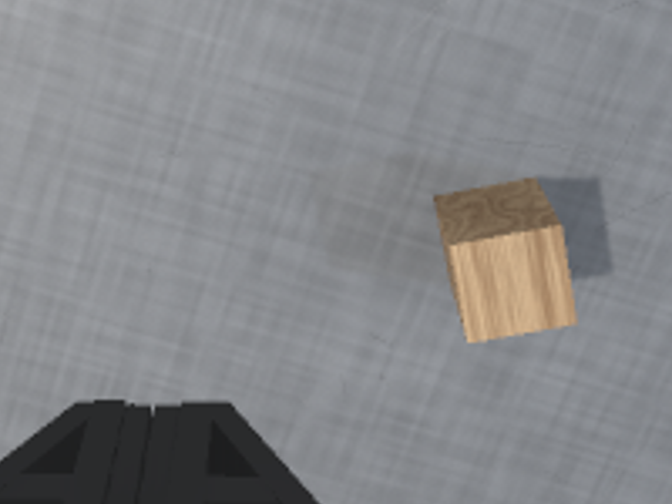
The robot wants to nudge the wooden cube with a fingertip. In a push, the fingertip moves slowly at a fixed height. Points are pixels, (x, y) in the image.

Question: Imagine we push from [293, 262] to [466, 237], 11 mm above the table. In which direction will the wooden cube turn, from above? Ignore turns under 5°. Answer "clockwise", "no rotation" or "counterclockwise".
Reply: clockwise
